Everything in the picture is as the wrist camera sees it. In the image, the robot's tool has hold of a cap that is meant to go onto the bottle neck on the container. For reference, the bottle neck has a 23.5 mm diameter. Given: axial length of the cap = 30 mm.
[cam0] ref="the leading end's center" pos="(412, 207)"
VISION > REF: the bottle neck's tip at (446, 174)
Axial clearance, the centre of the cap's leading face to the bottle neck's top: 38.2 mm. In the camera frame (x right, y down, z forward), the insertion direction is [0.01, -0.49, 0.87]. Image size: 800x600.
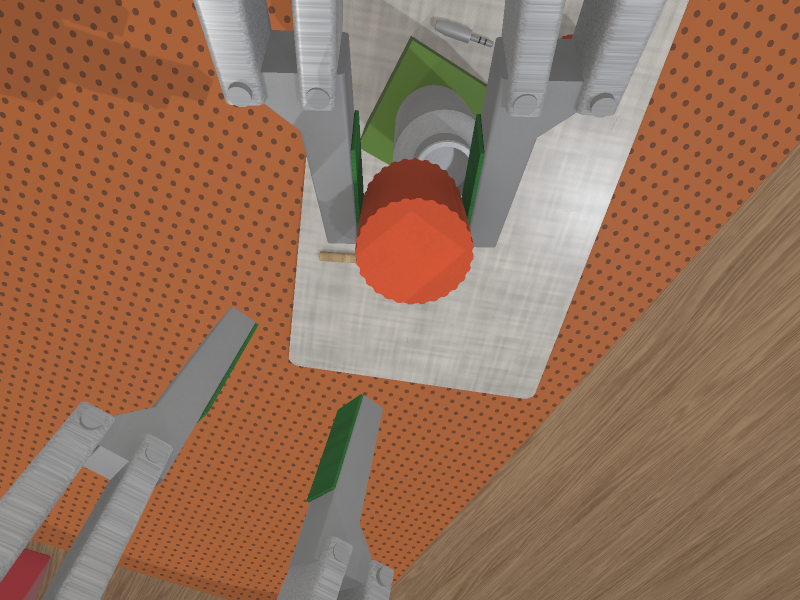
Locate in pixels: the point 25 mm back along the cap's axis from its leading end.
(413, 245)
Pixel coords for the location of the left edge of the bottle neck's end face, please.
(414, 180)
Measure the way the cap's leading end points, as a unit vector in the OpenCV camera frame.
[0.00, -0.53, 0.85]
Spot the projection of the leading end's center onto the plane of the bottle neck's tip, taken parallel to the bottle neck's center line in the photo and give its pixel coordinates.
(410, 171)
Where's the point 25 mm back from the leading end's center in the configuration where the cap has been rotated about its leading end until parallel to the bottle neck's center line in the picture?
(413, 240)
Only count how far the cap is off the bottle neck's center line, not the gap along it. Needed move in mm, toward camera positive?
-3 mm
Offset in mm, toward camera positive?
3 mm
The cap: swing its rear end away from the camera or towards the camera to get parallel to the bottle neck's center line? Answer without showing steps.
towards
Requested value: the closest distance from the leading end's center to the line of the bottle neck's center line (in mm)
13 mm
